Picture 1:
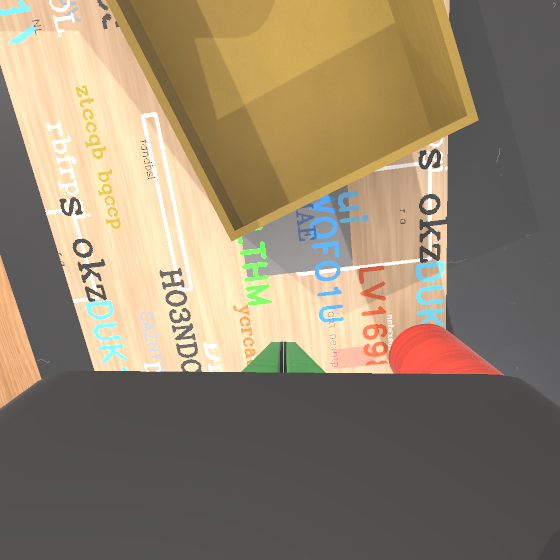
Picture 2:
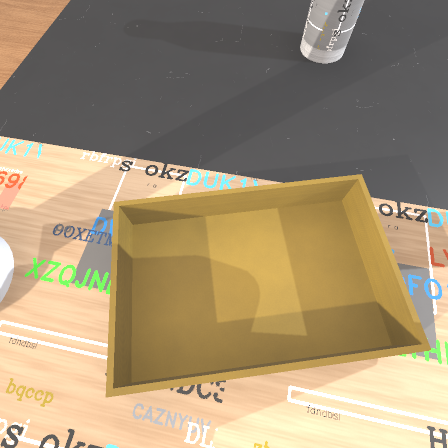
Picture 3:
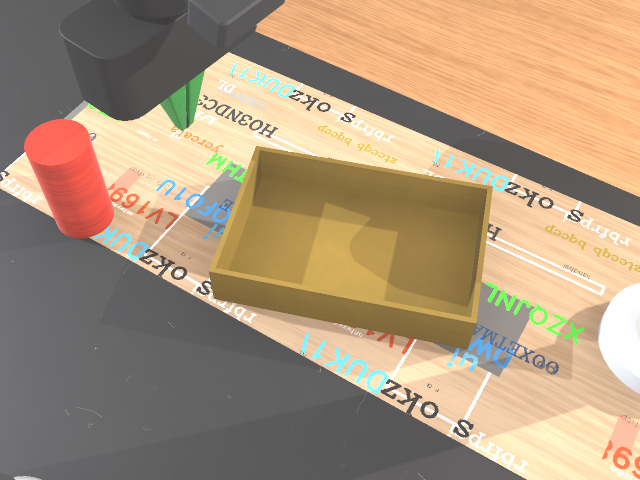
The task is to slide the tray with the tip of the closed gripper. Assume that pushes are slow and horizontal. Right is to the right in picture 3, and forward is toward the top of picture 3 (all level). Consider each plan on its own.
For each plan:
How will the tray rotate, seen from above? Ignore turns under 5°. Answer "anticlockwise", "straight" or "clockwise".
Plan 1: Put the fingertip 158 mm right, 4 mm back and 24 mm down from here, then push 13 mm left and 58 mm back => straight
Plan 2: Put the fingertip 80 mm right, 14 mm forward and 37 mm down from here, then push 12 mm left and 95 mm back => anticlockwise
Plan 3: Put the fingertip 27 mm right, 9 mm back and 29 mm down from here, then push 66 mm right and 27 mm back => clockwise
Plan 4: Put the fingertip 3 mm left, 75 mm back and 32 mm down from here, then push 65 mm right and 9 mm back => straight
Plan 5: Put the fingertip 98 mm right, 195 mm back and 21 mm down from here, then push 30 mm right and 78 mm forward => straight
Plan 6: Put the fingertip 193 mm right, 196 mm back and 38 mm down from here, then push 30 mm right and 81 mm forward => anticlockwise
